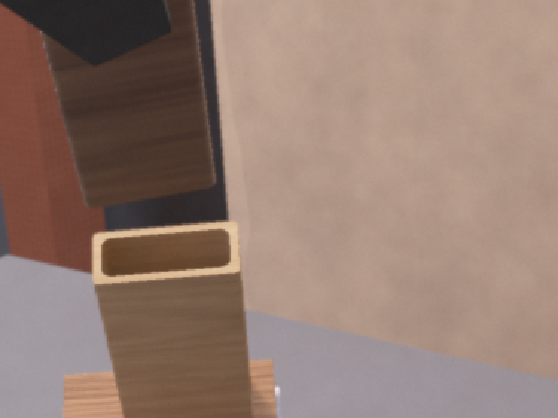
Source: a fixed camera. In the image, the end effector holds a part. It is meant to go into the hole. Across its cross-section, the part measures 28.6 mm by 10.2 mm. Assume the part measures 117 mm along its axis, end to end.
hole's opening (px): [165, 252]
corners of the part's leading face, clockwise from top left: [80, 171], [209, 148], [216, 186], [85, 209]
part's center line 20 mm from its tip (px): [137, 122]
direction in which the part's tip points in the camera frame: [0.15, 0.46, 0.87]
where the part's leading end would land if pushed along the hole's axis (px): [160, 258]
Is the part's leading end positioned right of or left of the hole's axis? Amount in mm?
1.3 mm left
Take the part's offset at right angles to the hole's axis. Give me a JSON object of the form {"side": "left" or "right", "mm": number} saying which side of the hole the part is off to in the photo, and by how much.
{"side": "left", "mm": 1.3}
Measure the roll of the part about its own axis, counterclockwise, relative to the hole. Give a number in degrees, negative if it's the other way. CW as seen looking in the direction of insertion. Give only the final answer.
6
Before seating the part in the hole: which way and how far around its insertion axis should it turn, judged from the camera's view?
clockwise 6°
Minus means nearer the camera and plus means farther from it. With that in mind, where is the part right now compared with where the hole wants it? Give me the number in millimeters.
-1.5 mm
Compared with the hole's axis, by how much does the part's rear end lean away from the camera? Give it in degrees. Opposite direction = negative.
-7
